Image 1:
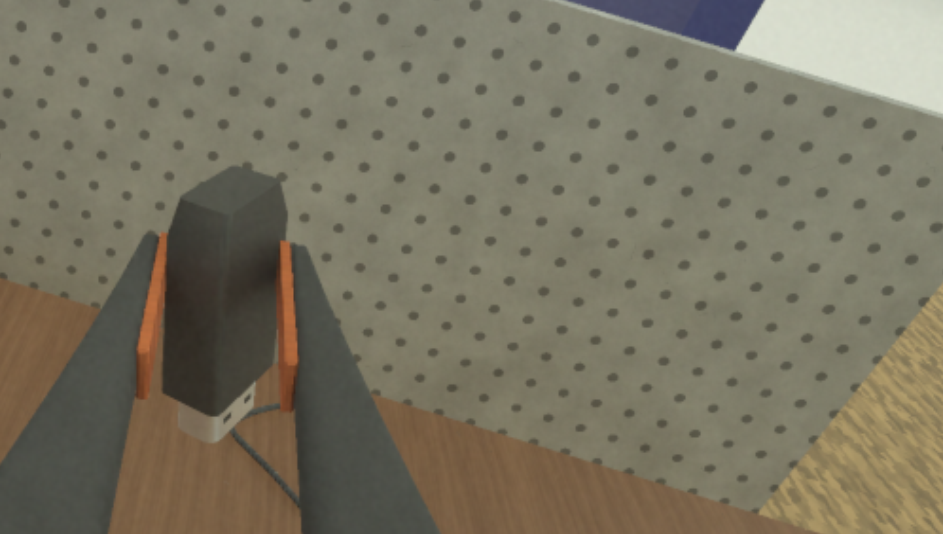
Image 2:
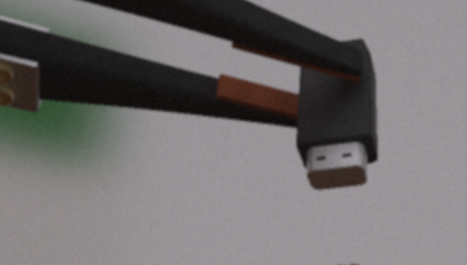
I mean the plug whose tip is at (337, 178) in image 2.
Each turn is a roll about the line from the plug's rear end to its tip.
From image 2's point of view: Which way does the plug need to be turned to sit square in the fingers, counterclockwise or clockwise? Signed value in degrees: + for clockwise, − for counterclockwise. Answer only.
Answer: +31

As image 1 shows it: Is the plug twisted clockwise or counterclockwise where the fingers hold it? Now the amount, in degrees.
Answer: 31 degrees clockwise
